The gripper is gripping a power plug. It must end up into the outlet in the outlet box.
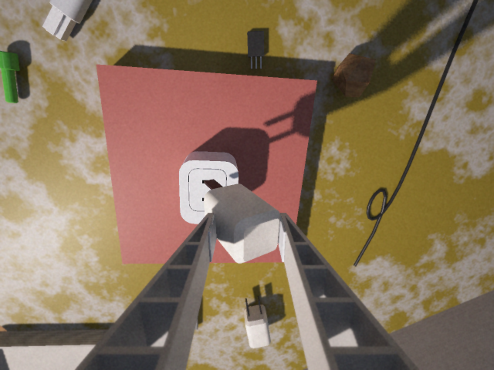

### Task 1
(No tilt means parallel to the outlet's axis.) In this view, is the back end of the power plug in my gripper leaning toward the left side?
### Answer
No
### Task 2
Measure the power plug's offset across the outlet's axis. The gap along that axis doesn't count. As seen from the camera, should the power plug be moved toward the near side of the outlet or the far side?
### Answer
far
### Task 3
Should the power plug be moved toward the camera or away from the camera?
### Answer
away from the camera
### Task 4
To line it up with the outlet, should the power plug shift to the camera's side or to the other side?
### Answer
the other side
